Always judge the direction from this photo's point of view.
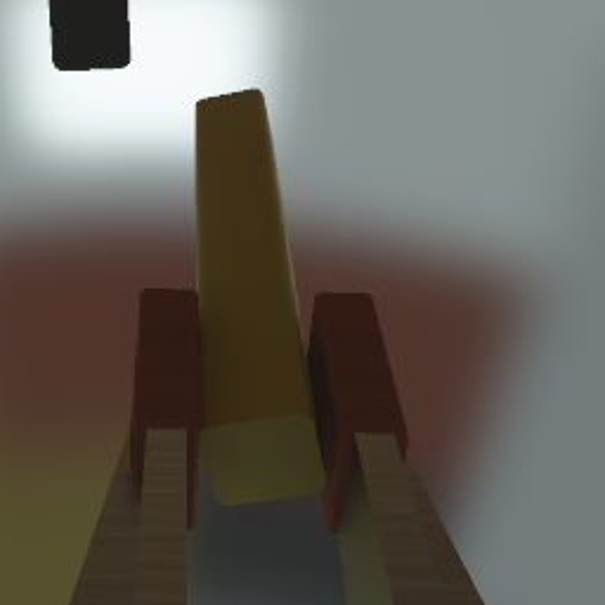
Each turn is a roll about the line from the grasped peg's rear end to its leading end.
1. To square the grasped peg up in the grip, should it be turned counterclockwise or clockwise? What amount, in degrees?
14 degrees clockwise

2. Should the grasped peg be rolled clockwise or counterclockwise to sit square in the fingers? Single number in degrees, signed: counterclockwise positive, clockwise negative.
-14
